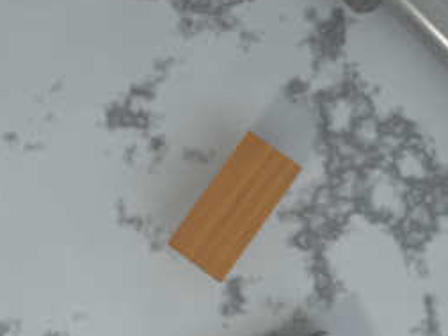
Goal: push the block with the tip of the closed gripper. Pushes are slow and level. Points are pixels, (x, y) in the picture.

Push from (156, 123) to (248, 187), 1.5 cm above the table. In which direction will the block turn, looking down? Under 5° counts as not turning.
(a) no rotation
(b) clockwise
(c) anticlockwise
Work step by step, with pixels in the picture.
In the picture, it goes mostly right.
The center of mass is at (233, 208).
The push's line passes above the center of mass.
Pushing right, above the center of mass, turns it clockwise.
Answer: b
